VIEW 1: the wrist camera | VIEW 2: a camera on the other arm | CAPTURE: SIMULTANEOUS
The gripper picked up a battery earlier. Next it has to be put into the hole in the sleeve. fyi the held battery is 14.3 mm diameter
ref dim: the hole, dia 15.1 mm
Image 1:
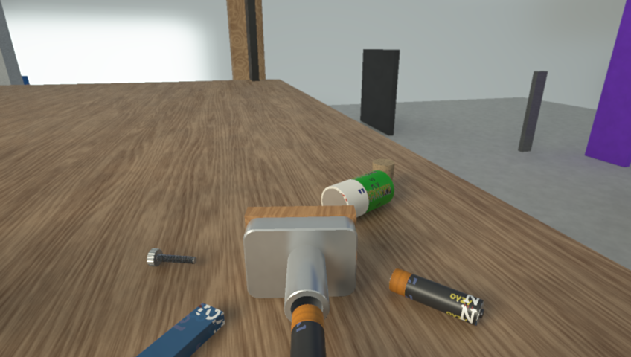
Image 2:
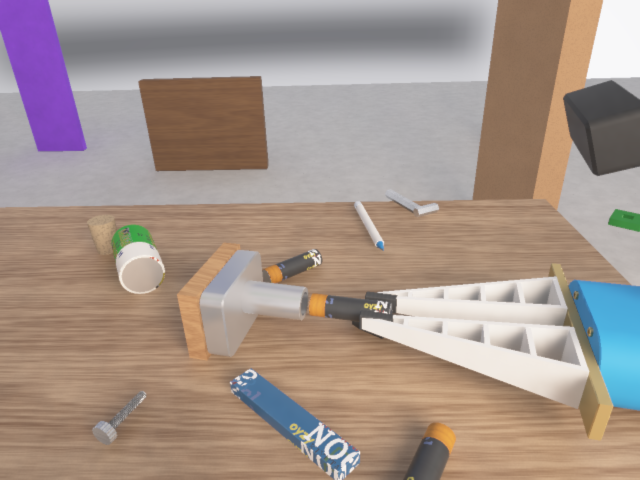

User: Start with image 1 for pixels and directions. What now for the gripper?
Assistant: It's lined up and straight, so slide it straight in.
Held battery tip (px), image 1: [307, 316]
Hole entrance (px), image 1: [306, 309]
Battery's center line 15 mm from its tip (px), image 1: [308, 342]
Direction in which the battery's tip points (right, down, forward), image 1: [-0.04, -0.34, 0.94]
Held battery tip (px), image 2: [311, 304]
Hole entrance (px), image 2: [304, 303]
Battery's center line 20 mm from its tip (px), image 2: [342, 308]
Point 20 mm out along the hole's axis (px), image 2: [334, 307]
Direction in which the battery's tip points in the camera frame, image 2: [-0.97, -0.09, 0.23]
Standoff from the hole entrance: 4.8 mm
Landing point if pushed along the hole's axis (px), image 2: [304, 303]
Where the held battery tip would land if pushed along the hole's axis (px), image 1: [307, 309]
